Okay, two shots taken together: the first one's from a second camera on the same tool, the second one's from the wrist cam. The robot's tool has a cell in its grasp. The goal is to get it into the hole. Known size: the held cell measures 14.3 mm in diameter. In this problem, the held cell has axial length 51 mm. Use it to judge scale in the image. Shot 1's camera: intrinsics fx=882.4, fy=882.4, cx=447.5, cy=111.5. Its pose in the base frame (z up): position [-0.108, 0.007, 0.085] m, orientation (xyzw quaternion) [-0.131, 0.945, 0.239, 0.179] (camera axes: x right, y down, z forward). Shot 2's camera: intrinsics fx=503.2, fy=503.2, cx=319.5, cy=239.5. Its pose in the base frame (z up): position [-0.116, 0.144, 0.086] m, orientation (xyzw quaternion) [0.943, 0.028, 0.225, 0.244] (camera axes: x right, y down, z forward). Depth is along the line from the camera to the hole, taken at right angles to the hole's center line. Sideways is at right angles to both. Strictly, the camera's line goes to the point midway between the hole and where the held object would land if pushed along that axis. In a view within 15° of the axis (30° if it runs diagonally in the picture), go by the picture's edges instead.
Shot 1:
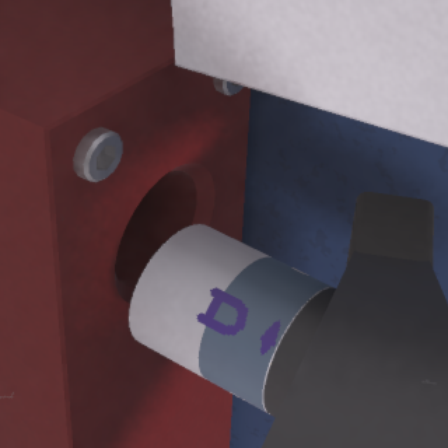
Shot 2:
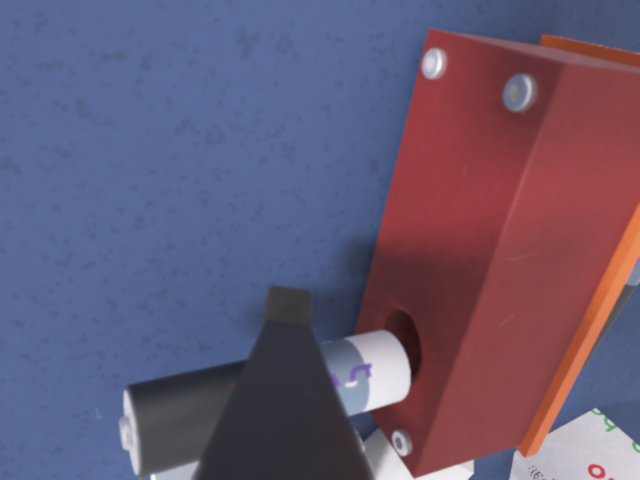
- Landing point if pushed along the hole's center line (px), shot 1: (133, 263)
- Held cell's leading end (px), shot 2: (389, 365)
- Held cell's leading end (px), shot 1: (173, 282)
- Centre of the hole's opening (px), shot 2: (396, 344)

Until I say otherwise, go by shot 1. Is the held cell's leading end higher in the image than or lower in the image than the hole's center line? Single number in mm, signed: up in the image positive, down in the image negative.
-4.7
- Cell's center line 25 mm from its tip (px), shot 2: (276, 394)
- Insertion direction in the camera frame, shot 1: [-0.90, -0.33, 0.28]

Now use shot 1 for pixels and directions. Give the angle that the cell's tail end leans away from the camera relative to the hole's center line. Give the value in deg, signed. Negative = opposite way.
-2

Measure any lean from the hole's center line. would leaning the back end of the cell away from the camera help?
yes
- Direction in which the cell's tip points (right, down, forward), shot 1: [-0.88, -0.34, 0.32]
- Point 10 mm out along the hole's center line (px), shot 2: (356, 351)

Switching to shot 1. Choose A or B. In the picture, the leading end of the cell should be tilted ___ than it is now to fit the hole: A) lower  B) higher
A
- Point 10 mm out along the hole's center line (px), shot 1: (238, 265)

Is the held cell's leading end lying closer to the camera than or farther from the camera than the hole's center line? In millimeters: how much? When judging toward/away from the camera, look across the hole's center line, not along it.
3.7 mm closer

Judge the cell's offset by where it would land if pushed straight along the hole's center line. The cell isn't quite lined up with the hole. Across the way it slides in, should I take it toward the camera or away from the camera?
away
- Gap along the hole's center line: 5.5 mm
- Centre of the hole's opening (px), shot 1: (168, 233)
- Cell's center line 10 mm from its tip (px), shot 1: (245, 319)
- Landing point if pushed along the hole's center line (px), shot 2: (411, 360)
